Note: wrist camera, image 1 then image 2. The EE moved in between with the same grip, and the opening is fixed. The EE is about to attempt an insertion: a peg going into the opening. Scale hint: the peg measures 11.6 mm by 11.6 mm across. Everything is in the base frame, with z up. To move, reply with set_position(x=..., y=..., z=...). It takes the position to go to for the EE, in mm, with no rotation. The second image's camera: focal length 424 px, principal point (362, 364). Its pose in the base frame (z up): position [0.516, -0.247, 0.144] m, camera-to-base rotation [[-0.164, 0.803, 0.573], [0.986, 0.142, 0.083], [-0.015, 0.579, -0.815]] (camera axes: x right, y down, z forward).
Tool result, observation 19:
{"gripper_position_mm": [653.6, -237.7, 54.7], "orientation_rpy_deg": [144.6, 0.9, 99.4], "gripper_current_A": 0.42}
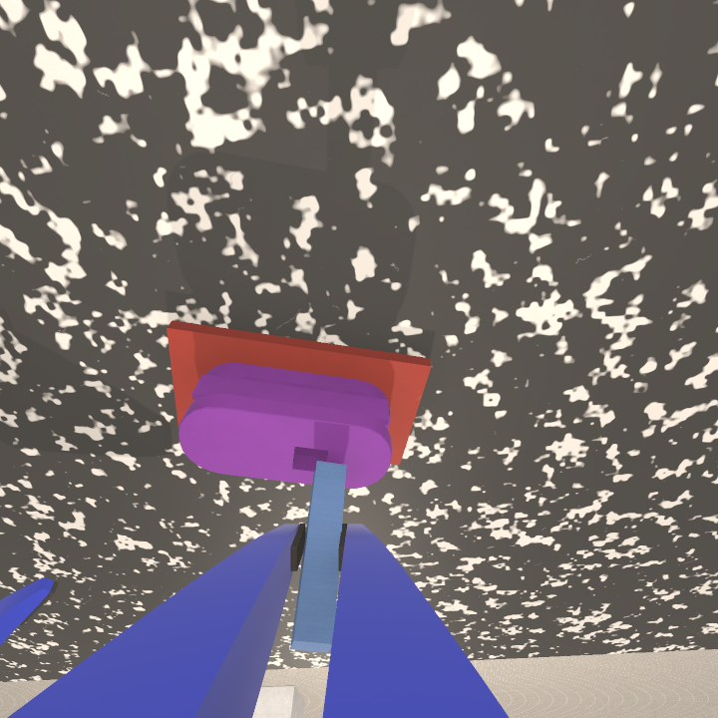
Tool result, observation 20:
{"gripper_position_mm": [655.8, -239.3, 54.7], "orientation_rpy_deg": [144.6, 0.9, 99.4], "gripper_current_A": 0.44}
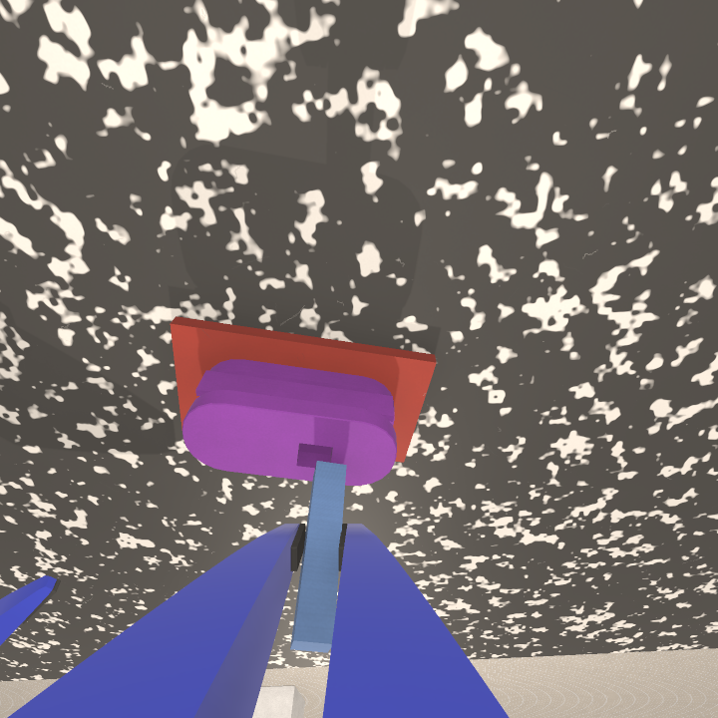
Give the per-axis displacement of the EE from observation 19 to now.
[2.2, -1.6, 0.0]
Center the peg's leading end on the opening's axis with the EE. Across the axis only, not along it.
set_position(x=652.1, y=-246.0, z=54.7)
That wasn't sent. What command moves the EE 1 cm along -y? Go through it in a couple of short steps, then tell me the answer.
Now at [655.8, -239.3, 54.7]
Move by [0.0, -10.0, 0.0]
x: 655.8 + 0.0 = 655.8
y: -239.3 - 10.0 = -249.3
z: 54.7 + 0.0 = 54.7
Final answer: set_position(x=655.8, y=-249.3, z=54.7)
